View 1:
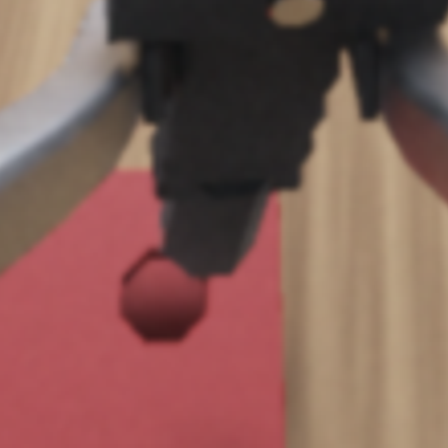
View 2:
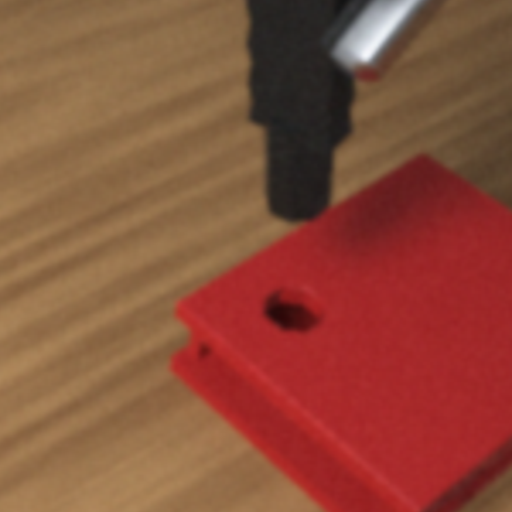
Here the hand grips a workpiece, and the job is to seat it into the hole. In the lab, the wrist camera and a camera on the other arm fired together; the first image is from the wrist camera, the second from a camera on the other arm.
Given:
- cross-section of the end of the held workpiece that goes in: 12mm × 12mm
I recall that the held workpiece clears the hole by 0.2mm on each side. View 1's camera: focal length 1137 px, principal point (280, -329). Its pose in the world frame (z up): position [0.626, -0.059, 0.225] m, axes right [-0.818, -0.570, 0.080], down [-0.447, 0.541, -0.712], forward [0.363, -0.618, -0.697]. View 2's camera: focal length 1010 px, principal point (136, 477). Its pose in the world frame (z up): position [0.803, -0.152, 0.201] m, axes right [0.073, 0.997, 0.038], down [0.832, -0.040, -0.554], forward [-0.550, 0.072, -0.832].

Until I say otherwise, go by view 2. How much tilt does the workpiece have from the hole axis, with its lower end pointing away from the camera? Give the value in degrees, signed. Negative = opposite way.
2
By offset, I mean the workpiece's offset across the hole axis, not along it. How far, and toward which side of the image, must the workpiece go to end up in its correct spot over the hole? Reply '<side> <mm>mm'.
right 4mm
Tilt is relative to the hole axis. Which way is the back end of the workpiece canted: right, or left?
It's canted left.
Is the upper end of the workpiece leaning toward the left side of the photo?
Yes
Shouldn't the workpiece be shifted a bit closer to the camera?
Yes
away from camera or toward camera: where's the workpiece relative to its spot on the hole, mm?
away from camera, 3 mm
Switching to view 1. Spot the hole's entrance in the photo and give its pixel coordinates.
(164, 295)
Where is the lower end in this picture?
(206, 232)
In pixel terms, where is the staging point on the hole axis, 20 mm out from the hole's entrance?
(165, 245)
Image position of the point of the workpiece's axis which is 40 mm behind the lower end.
(254, 53)
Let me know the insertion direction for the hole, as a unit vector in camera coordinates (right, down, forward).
[-0.08, 0.71, 0.70]
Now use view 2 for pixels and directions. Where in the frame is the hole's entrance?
(294, 308)
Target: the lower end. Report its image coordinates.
(297, 201)
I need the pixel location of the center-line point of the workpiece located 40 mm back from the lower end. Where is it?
(303, 6)
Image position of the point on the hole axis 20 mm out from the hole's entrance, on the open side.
(311, 236)
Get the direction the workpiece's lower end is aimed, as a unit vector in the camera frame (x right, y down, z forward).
[0.11, 0.55, 0.83]
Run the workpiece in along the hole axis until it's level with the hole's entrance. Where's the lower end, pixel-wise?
(277, 294)
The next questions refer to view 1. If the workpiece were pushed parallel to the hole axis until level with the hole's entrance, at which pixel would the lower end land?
(200, 296)
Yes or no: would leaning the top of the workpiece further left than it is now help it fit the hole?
yes
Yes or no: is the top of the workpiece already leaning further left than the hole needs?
no
